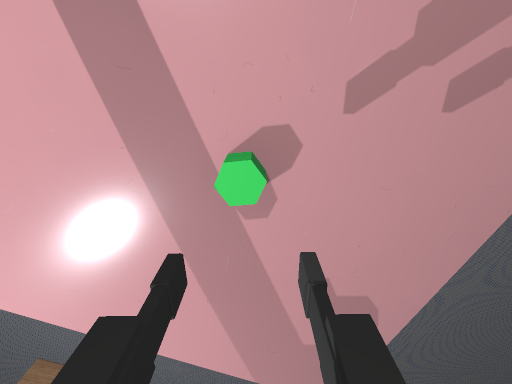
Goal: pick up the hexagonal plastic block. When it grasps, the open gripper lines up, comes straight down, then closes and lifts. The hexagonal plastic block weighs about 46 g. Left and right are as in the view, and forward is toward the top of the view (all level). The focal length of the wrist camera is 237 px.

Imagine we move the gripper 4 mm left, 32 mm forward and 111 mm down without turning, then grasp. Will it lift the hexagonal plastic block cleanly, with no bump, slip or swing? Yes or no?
Yes

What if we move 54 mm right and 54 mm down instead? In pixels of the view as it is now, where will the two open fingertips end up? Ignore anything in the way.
(273, 223) and (356, 222)

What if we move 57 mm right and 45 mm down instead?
(276, 229) and (364, 228)

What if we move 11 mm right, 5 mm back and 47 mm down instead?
(217, 234) and (302, 233)

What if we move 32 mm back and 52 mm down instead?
(207, 258) and (286, 257)

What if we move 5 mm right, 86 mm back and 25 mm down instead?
(211, 333) and (292, 332)

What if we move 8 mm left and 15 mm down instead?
(179, 253) and (281, 252)

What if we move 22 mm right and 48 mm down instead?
(231, 227) and (317, 226)

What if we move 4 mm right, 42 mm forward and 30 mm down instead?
(197, 183) and (301, 182)
